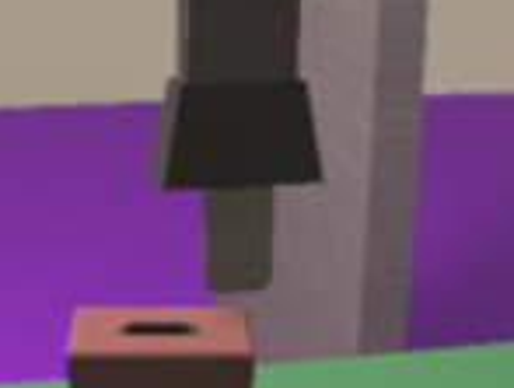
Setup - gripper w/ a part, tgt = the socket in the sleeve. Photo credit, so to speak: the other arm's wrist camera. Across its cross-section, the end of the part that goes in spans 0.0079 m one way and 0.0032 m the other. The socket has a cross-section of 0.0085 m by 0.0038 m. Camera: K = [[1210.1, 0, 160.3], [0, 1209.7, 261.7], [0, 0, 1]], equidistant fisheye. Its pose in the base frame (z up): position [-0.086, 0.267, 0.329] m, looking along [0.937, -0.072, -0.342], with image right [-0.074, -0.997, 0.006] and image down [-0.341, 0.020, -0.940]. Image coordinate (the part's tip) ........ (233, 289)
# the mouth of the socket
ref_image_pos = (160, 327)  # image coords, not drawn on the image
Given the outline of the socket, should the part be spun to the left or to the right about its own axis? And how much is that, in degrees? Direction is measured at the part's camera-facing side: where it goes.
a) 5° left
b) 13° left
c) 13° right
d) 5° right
b

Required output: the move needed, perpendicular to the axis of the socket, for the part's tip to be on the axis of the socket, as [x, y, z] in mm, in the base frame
[-5.7, 8.4, 0.4]

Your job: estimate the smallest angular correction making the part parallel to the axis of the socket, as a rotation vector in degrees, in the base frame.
[0, 0, 0]

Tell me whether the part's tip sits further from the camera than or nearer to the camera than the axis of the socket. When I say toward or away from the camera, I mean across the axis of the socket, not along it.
further

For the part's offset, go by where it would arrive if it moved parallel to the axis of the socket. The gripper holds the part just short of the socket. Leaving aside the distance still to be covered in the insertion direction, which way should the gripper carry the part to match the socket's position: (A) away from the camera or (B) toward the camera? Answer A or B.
B

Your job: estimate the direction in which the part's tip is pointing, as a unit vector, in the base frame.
[-0.07, 0.00, -1.00]
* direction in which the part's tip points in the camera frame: [0.00, 0.96, 0.28]
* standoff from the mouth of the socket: 2.3 mm
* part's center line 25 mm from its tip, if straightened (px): (237, 60)
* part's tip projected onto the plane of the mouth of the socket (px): (233, 309)
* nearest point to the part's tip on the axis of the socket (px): (160, 306)
